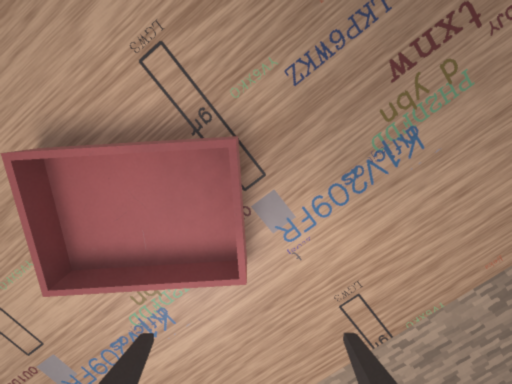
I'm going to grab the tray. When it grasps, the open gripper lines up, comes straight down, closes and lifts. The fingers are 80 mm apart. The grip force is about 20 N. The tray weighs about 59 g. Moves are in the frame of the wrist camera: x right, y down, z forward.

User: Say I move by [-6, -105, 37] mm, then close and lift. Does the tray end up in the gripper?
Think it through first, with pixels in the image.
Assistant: Open fingertips: [167, 112] and [311, 114]
Their height above the table: 9 mm
Way in: clear.
Between the pads: nothing. They close 11 mm to the side of it.
Answer: No.

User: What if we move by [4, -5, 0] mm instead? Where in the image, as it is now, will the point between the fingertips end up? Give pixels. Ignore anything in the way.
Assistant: [259, 324]

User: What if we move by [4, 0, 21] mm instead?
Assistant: [259, 314]

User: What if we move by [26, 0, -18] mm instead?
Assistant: [322, 363]

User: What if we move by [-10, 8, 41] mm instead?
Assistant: [233, 312]

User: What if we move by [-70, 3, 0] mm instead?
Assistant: [84, 343]

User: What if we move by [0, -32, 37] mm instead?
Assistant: [250, 243]
